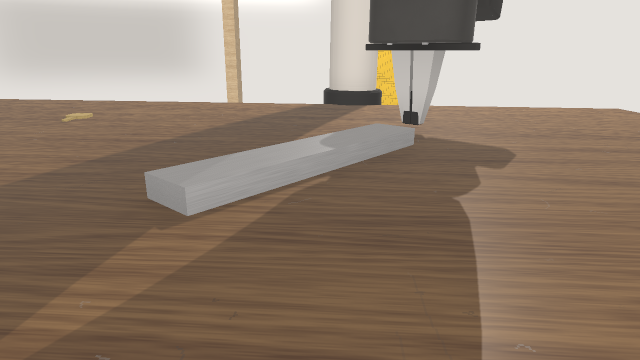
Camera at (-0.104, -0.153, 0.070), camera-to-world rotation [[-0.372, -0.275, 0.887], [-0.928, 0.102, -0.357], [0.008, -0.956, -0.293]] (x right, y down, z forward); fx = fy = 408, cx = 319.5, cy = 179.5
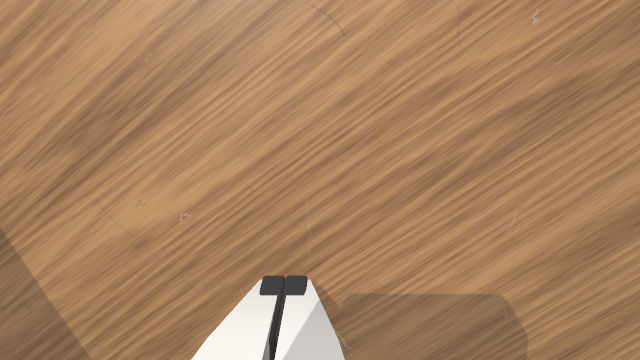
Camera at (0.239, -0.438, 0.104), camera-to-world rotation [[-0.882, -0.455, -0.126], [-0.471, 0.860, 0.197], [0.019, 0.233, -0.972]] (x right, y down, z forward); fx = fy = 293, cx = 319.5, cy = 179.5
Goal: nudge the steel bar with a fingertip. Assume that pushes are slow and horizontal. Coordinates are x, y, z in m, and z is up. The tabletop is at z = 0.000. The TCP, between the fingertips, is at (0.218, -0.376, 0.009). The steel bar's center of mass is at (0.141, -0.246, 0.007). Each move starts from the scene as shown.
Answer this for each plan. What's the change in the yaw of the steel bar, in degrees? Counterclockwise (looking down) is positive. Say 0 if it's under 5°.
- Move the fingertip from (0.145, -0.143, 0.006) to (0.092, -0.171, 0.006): 15
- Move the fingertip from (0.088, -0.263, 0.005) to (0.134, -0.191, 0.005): -23
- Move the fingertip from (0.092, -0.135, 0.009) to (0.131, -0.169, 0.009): -7
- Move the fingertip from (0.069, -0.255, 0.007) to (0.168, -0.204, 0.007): -36
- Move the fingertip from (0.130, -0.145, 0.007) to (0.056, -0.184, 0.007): 30
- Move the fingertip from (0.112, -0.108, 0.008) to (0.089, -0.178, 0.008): 10
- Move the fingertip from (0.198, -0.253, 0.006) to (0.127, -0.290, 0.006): -31
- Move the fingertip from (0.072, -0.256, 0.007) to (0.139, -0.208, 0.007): -23
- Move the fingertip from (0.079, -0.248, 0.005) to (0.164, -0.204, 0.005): -34
